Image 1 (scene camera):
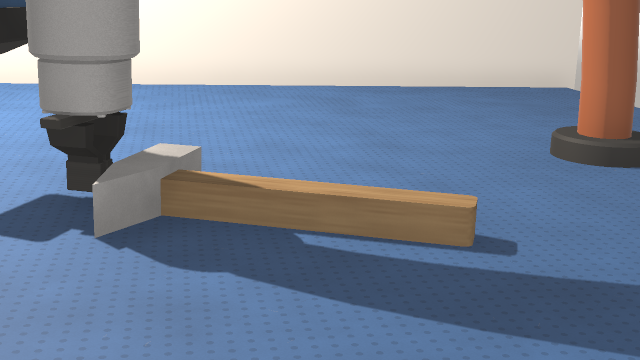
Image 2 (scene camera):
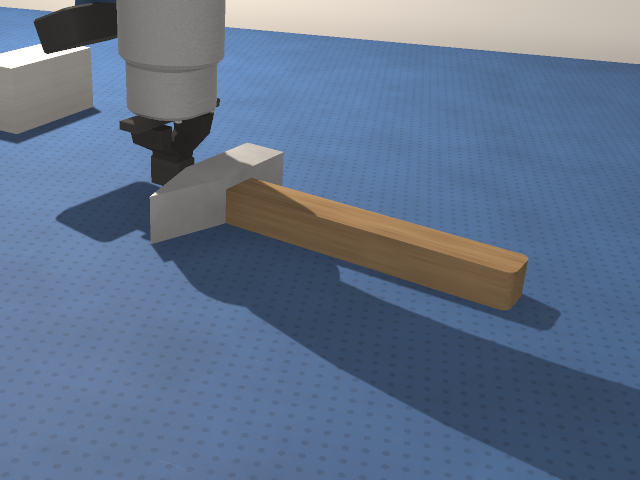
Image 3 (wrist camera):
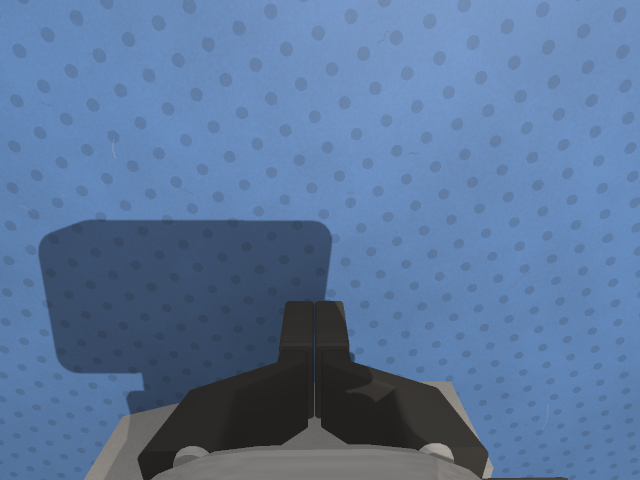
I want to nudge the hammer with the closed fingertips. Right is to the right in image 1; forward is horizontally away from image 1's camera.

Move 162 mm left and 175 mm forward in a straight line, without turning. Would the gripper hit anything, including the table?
Yes
